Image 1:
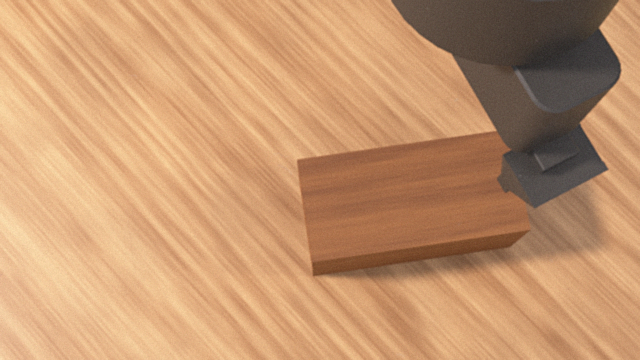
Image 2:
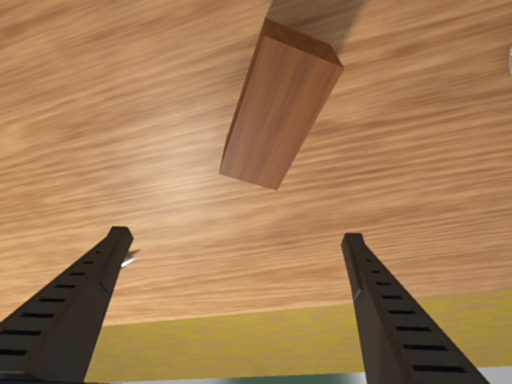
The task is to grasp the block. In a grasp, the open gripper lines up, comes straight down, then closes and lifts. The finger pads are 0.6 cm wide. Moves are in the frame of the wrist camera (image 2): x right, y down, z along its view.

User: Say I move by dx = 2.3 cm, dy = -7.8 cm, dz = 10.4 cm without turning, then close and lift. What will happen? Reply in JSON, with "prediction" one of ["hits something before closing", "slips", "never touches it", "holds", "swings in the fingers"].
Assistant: {"prediction": "holds"}

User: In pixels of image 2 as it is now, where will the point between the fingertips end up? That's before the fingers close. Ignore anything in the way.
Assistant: [274, 115]

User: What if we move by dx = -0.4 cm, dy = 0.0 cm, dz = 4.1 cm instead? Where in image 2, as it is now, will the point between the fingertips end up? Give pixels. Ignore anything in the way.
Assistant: [233, 224]

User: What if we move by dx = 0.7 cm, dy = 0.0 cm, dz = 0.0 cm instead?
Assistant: [253, 235]

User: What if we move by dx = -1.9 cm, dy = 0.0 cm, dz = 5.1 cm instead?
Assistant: [210, 222]

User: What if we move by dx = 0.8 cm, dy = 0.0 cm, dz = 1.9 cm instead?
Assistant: [256, 229]
